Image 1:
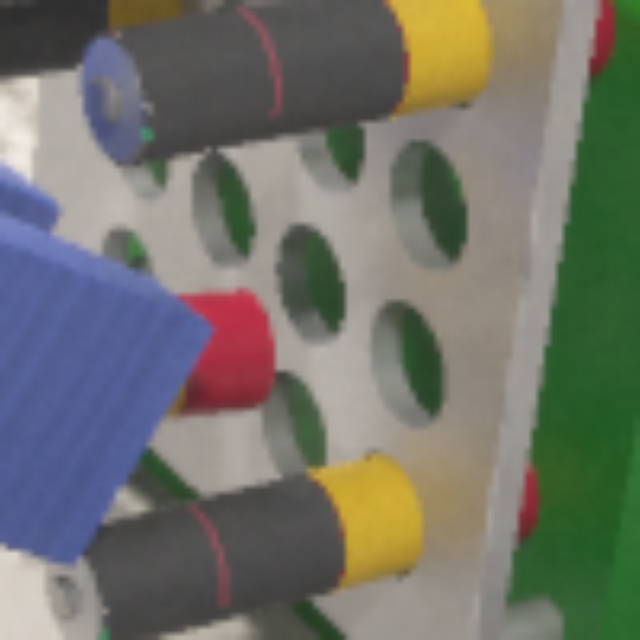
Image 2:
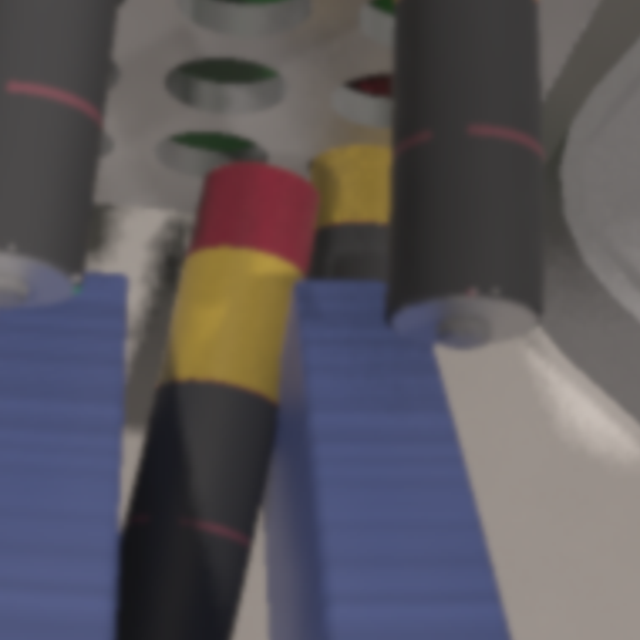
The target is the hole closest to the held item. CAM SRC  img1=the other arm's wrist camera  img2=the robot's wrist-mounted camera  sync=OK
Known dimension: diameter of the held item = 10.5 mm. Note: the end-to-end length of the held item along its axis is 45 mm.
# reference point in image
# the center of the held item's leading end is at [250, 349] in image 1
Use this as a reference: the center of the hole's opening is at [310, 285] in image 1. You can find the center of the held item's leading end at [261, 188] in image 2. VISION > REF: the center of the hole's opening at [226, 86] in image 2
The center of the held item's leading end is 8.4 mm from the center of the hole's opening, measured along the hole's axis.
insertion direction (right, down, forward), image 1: [0.87, -0.17, 0.46]
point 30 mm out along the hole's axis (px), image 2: [195, 410]
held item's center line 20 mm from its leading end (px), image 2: [218, 397]
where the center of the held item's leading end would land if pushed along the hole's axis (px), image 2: [267, 103]
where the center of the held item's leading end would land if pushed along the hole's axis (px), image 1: [332, 331]

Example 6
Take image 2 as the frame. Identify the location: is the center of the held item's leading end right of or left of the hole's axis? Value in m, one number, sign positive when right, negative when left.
+0.0038

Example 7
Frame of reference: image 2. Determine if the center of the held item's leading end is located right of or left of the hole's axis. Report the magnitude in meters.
0.0038 m right

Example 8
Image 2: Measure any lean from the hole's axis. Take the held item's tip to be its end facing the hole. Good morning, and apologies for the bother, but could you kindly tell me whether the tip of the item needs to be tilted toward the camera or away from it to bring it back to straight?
Toward

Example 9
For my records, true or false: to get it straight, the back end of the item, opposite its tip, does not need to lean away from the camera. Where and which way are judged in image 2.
False

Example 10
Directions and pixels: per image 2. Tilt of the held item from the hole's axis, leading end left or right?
right

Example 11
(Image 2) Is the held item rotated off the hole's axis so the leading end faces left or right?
right

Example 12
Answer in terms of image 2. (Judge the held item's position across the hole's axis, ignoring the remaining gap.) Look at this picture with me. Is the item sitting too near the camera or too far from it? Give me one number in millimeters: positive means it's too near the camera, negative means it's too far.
-2.8 mm

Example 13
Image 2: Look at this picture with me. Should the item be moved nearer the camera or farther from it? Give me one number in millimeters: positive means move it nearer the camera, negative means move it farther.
+2.8 mm

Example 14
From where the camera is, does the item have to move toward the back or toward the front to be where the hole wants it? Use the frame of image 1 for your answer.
back
